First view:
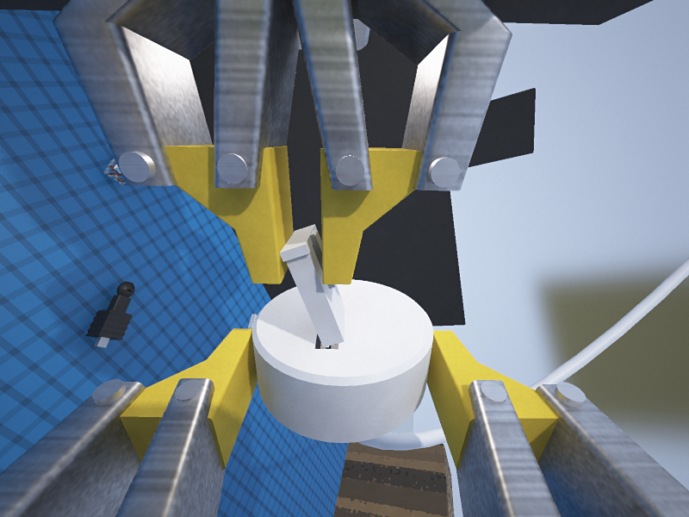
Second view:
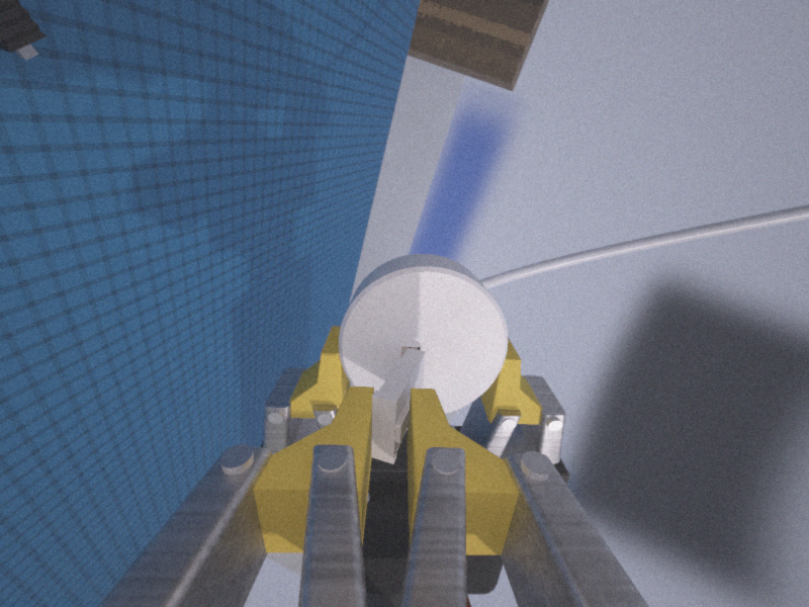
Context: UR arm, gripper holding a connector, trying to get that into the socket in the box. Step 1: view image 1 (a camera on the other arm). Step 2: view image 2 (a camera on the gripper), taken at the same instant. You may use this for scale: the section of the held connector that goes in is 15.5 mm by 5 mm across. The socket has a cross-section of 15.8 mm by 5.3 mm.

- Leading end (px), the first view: (335, 325)
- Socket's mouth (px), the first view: (328, 328)
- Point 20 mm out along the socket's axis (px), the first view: (327, 254)
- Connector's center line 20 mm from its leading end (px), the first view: (306, 255)
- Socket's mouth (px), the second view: (409, 371)
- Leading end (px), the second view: (415, 372)
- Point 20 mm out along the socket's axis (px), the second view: (411, 418)
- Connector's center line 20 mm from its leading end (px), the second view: (390, 417)
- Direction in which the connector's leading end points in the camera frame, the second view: [0.31, -0.32, 0.90]
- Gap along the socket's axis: 1 mm
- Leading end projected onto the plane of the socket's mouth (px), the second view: (415, 371)
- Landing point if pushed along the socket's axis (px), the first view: (335, 328)
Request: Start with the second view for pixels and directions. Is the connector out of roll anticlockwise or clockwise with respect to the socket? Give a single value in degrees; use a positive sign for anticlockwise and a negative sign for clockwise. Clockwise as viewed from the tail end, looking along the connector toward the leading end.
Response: 0
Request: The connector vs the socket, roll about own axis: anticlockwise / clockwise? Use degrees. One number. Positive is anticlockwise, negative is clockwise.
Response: 0
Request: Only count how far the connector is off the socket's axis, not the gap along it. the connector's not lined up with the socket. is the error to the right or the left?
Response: to the right
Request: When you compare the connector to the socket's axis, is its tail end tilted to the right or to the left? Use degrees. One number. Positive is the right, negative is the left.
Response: -19
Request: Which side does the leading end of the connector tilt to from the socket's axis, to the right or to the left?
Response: Right
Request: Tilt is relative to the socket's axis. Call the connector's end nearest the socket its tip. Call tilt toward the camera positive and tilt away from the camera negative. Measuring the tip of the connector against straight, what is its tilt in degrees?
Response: -2°
